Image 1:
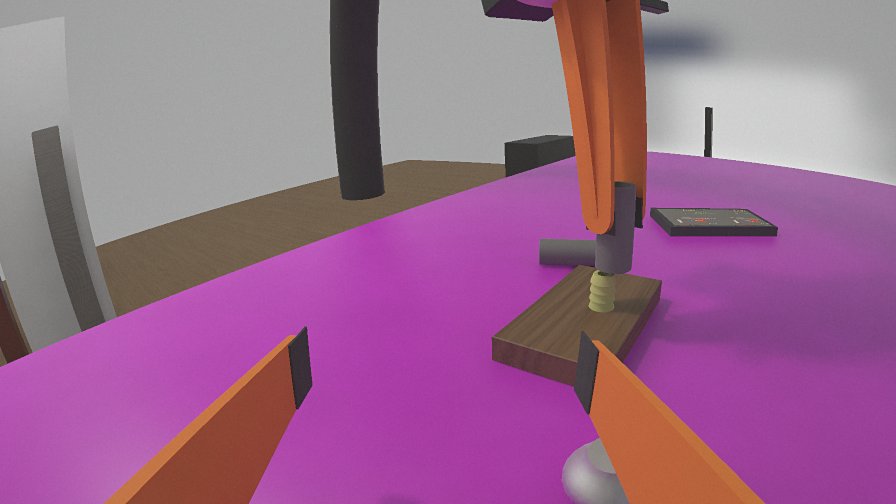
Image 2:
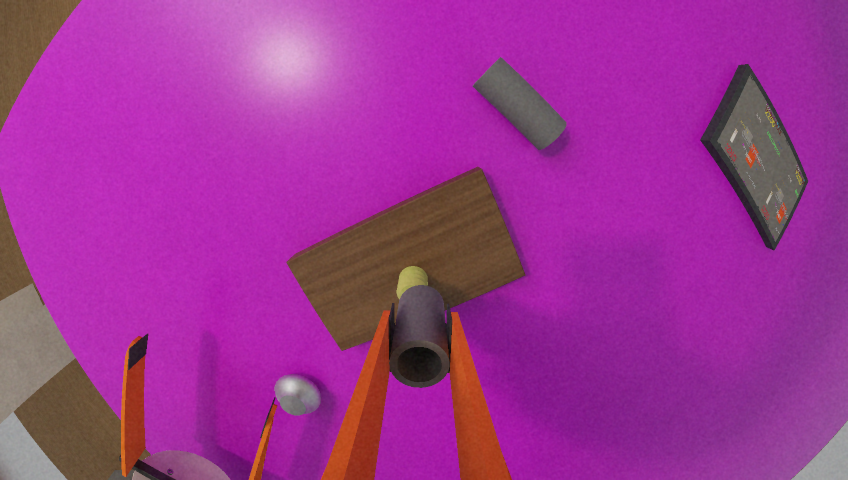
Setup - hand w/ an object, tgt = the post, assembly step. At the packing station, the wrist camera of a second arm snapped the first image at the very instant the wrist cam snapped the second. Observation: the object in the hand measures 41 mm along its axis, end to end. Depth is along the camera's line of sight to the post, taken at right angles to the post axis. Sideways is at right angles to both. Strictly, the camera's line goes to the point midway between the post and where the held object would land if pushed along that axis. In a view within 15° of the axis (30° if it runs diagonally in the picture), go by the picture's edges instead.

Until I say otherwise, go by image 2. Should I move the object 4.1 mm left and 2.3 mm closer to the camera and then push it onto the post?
Yes. It's already straight, so go ahead.
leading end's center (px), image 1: (613,267)
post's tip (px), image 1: (604,273)
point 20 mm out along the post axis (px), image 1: (606,235)
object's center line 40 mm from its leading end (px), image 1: (616,187)
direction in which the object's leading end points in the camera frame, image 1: [0.07, 0.94, 0.33]
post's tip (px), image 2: (411,296)
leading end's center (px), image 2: (421,305)
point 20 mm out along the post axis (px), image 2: (410,319)
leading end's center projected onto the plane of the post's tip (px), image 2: (421,301)
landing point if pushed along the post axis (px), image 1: (612,273)
